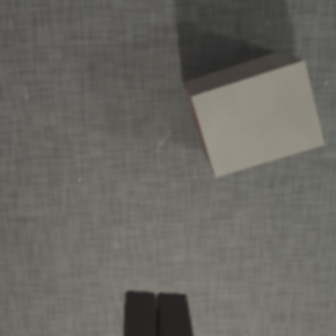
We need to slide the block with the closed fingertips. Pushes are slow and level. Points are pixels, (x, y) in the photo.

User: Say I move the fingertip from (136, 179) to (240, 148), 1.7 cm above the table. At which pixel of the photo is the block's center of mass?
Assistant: (247, 111)

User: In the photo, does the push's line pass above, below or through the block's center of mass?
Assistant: Below it

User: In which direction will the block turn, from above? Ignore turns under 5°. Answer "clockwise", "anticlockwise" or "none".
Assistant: anticlockwise
